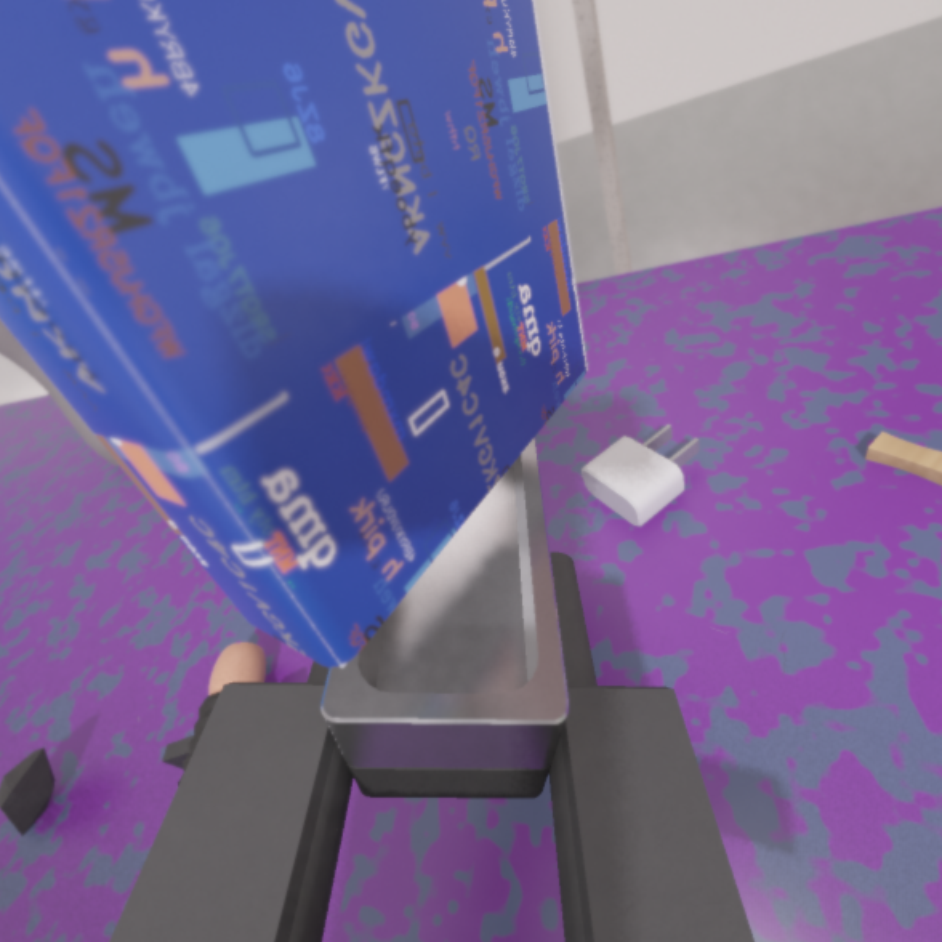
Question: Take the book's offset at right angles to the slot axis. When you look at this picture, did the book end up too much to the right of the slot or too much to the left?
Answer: left
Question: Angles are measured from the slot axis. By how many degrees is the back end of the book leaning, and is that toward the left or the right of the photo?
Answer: 15°, toward the left.
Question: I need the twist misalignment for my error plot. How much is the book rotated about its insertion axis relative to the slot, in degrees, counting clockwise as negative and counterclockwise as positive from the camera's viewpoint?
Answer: -31°
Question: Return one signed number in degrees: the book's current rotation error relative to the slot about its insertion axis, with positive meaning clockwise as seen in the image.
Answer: 31
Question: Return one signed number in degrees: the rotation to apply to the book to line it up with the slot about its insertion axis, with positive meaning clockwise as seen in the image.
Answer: -31
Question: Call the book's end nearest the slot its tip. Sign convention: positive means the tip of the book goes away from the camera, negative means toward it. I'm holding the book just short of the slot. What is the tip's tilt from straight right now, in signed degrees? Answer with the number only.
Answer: -8
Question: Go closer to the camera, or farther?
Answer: Farther.
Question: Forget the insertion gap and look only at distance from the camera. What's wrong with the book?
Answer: Too close to the camera.
